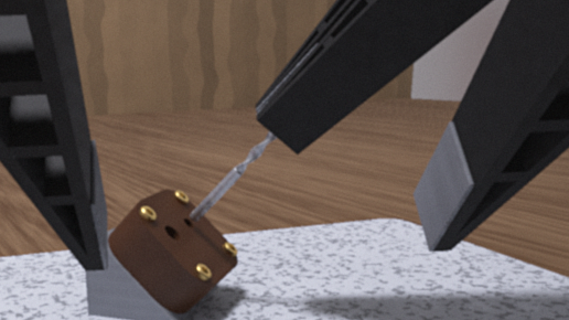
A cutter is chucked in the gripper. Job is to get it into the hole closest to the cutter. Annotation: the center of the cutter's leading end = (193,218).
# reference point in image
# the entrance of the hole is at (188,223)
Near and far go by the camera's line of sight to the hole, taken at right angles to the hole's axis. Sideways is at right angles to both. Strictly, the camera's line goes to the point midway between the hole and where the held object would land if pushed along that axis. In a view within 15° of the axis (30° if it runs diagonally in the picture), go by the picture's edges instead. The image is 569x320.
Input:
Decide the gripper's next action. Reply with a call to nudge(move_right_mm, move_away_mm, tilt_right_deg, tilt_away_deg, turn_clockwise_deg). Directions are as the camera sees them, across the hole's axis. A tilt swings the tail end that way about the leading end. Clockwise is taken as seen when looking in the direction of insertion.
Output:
nudge(0.0, -0.2, 0, 0, 0)
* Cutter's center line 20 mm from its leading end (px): (233,176)
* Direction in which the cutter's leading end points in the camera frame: [-0.62, 0.62, 0.48]
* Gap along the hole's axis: 2.2 mm
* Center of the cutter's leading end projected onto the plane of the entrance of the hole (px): (189,222)
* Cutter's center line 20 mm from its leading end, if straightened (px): (233,176)
